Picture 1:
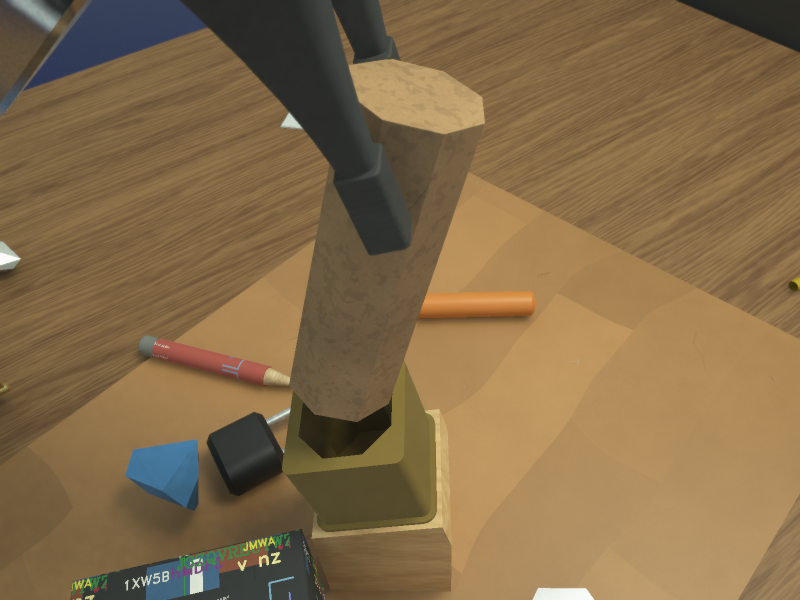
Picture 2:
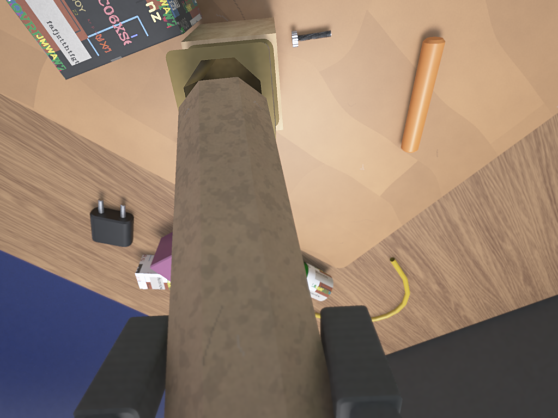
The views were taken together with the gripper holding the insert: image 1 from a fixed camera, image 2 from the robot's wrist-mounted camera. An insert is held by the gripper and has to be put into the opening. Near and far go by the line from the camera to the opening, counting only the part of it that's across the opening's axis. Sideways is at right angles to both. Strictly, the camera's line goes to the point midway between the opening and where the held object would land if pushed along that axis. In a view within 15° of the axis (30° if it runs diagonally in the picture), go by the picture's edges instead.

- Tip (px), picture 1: [341, 378]
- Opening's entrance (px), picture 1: [345, 413]
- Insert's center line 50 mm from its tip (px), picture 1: [372, 258]
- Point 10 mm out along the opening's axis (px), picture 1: [336, 397]
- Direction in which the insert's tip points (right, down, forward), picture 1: [-0.22, 0.72, 0.65]
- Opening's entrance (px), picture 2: [224, 101]
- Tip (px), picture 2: [226, 117]
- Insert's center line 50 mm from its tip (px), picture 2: [236, 230]
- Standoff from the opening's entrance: 16 mm
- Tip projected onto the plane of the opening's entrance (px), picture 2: [231, 109]
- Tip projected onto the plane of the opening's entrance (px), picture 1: [356, 406]

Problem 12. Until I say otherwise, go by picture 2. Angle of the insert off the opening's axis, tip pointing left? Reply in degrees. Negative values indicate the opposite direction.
8

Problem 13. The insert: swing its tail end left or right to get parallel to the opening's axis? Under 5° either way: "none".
Left

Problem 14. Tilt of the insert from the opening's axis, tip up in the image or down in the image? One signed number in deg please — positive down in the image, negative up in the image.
-26

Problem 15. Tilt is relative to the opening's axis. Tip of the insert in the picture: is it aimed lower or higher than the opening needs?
higher

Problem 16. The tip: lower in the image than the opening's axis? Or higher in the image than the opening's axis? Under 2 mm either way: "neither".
Lower

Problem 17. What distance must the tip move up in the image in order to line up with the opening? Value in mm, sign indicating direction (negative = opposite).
3

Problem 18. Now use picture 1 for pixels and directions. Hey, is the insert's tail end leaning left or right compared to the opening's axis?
Right

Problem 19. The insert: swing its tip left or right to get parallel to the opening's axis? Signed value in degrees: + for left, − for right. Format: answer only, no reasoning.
-27
